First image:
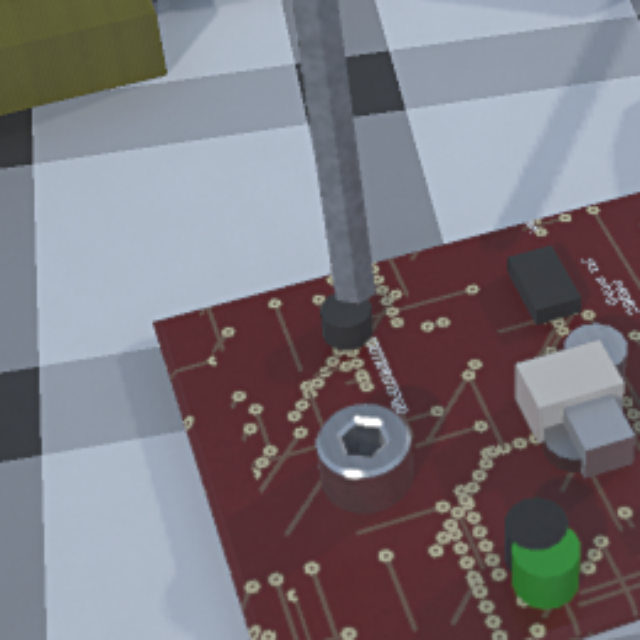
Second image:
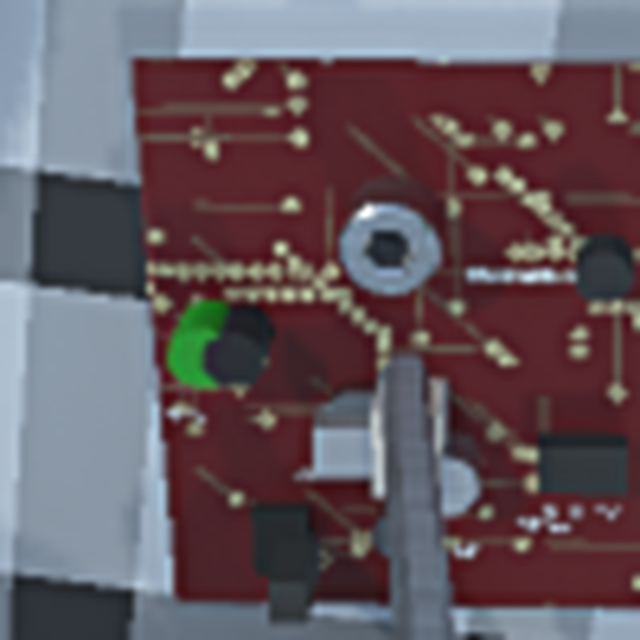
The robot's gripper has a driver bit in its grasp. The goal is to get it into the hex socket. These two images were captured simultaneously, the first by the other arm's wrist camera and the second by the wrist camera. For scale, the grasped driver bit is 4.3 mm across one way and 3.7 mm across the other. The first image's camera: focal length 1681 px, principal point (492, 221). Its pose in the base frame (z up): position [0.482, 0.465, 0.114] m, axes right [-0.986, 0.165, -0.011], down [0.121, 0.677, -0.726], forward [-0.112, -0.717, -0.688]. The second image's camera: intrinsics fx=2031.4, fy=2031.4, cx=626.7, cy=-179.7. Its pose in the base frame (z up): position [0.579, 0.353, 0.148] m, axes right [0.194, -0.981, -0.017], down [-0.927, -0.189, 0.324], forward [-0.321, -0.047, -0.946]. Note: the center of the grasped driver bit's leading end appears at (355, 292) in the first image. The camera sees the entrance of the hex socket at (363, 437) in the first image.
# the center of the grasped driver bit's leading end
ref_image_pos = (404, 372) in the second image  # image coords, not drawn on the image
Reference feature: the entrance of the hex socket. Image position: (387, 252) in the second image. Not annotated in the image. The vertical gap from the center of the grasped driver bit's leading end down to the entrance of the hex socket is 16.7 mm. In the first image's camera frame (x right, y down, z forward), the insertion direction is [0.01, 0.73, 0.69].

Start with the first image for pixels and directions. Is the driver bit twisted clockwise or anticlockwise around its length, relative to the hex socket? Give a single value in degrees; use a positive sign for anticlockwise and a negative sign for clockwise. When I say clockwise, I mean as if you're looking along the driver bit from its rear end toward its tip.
-9
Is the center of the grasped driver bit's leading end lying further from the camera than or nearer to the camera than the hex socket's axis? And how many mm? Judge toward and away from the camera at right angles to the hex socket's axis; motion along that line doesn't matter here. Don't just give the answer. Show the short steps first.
The first image: tip at (355, 292), hex socket at (363, 437)
The second image: tip at (404, 372), hex socket at (387, 252)
Let g be the gap along the axis, d the offset away from the first image's camera, and s the offset to the right in the first image
s ≈ 0.6 mm
In the first image it looks 13.5 mm out along the axis: 0.64 g + 0.77 d = 13.5
In the second image it looks 3.7 mm across the axis (right is positive): 1.0 d + 0.02 s = 3.7
Solving: g = 16.7 mm, d = 3.7 mm
So: 3.7 mm further
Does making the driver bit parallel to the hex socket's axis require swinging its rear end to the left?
No
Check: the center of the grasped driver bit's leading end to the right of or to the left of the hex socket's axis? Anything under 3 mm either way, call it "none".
none
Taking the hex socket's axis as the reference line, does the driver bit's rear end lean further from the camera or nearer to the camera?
Further
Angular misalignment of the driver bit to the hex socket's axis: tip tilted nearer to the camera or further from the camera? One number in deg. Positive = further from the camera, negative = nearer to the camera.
-9
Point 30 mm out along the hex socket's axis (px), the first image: (341, 216)
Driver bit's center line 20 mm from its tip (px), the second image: (415, 526)
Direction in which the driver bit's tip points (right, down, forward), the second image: [-0.15, -0.32, 0.93]
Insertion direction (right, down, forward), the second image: [0.02, -0.32, 0.95]
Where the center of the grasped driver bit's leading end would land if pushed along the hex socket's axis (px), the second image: (426, 266)
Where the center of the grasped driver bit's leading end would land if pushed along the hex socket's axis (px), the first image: (366, 408)
